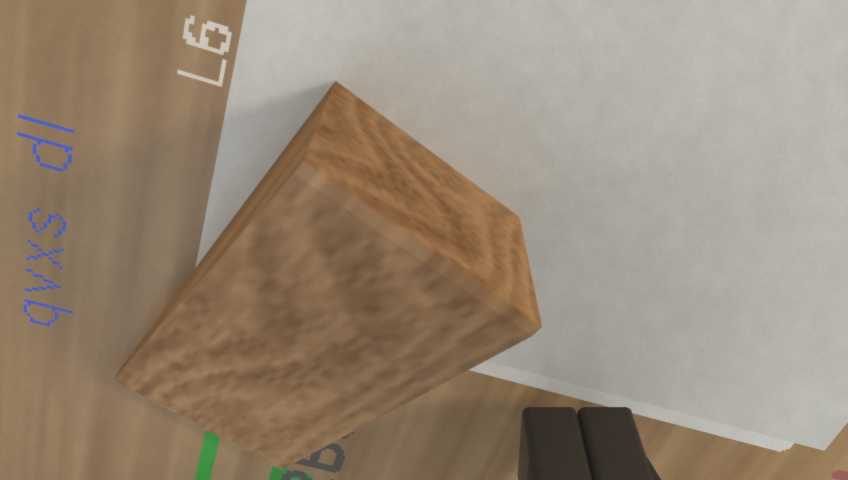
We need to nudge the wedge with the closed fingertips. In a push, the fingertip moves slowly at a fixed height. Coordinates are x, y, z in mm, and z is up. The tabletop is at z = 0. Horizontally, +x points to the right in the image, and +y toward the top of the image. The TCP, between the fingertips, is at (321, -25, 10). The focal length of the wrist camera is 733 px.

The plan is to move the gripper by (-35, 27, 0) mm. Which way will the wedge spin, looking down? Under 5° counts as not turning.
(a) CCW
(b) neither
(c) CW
b

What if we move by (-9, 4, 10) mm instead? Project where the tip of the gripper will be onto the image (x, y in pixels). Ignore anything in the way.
(530, 466)
